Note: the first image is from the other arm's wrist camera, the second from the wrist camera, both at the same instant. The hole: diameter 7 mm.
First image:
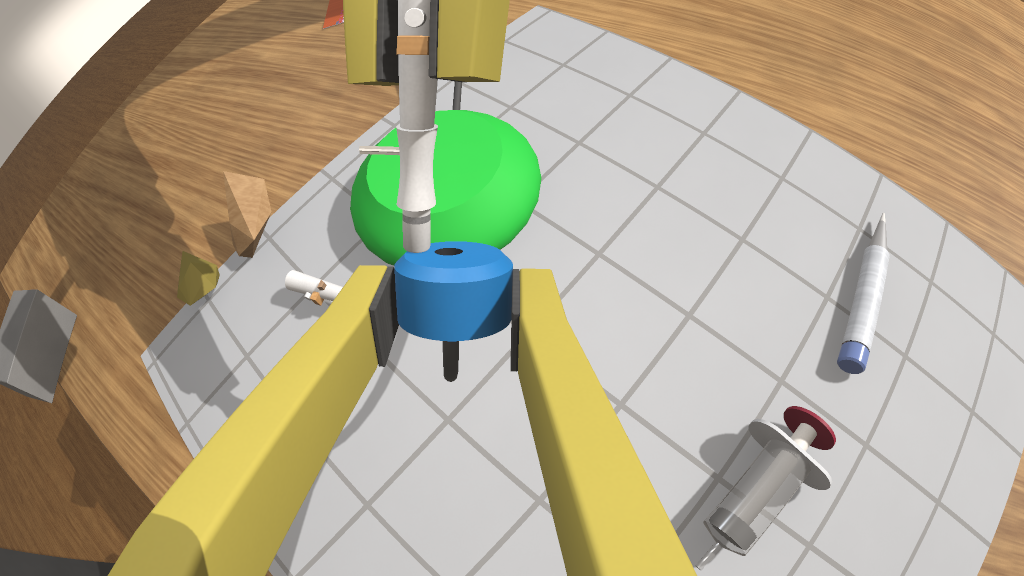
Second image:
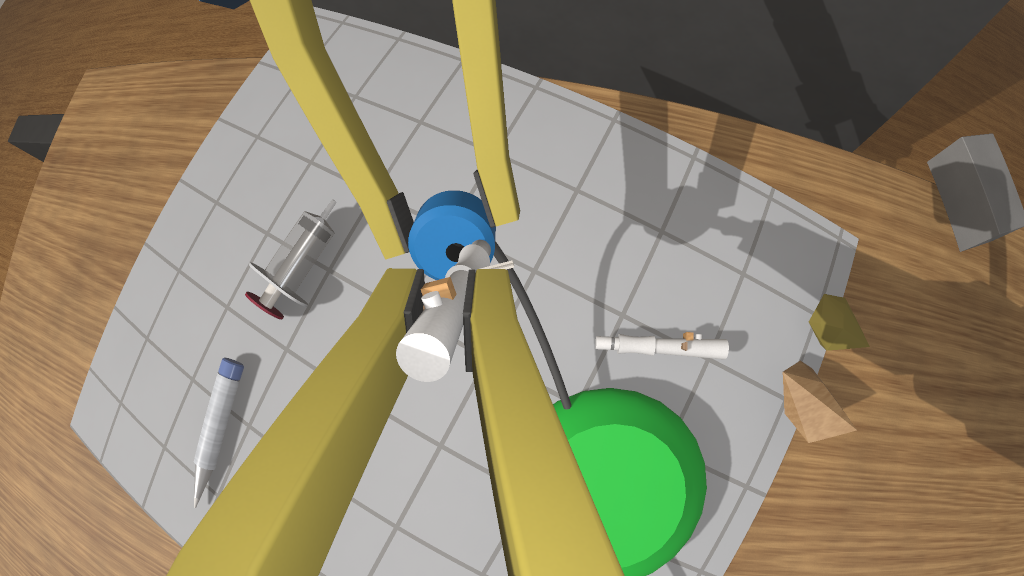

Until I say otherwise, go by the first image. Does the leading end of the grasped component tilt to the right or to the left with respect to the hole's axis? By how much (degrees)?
1° left
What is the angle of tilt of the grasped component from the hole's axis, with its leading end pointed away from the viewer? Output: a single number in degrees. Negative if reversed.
11
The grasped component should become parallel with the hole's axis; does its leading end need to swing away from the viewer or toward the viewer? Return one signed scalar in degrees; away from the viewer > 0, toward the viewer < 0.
-11
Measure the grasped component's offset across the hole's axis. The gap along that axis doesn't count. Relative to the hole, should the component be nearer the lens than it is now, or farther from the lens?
Nearer
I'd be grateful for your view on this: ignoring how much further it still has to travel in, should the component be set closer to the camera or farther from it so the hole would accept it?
closer
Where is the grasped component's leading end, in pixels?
[416, 247]
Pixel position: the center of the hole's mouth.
[448, 251]
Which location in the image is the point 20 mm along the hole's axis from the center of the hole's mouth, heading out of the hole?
[448, 169]
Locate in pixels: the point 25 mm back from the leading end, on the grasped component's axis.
[416, 148]
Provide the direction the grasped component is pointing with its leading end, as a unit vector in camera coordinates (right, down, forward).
[-0.08, 0.86, 0.51]
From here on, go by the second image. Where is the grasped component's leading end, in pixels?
[480, 249]
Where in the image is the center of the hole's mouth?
[456, 252]
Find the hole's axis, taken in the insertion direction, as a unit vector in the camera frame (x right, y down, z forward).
[-0.01, -0.52, 0.86]
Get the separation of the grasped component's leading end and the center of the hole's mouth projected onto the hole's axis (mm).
0.8
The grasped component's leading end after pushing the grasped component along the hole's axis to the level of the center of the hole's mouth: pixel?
[480, 248]
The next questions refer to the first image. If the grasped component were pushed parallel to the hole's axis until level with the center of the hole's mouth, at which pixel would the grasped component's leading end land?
[416, 250]
